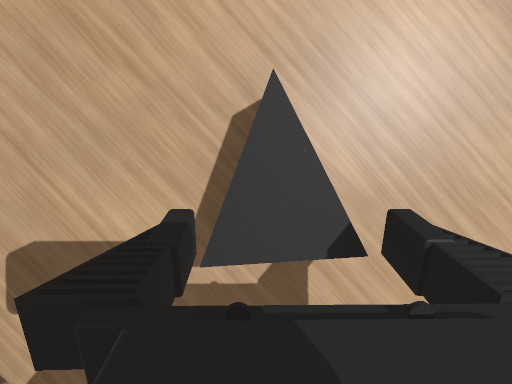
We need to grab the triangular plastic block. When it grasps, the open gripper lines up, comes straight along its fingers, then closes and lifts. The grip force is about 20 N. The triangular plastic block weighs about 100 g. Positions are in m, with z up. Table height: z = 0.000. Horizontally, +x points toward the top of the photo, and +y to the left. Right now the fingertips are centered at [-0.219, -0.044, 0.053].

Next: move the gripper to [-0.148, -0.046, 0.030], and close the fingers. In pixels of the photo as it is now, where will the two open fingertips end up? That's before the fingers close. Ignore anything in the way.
[208, 61] and [368, 62]

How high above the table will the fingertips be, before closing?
0.030 m

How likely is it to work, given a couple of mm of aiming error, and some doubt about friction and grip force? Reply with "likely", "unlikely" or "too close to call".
too close to call
